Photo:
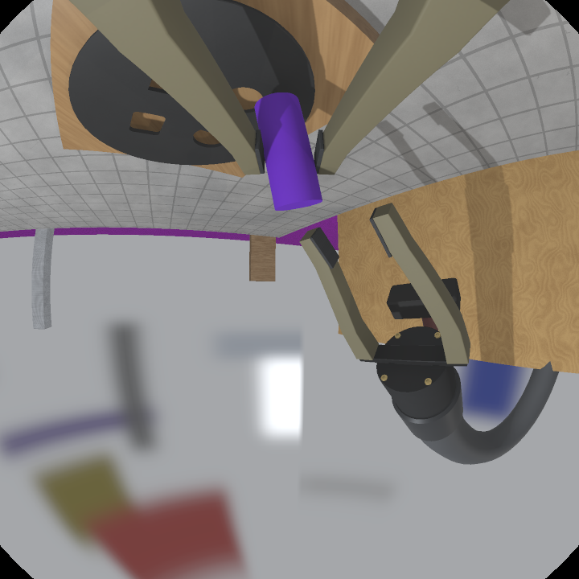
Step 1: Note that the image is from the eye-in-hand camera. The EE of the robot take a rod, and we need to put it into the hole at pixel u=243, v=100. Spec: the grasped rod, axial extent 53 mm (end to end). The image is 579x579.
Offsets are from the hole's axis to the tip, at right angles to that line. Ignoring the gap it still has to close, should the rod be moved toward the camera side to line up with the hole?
No

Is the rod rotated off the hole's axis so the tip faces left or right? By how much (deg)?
Left, 13°

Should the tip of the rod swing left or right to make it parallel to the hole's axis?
Right

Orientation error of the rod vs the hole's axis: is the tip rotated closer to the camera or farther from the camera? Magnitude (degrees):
Closer, 10°

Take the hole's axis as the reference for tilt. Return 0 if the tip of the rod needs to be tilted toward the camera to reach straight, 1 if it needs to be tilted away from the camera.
1

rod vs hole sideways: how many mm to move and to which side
16.7 mm, left

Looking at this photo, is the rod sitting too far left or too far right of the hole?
It's sitting too far right.

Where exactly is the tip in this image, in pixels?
[276, 104]

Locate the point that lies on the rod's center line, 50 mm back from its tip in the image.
[297, 199]

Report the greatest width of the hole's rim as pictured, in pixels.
40 px

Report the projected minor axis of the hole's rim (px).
26 px

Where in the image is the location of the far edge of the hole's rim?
[243, 113]

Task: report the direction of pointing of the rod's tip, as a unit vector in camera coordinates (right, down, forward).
[-0.19, -0.96, -0.20]

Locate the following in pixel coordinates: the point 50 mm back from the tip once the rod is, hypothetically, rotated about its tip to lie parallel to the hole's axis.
[274, 195]

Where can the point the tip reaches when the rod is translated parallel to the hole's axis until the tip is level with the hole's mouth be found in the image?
[277, 89]
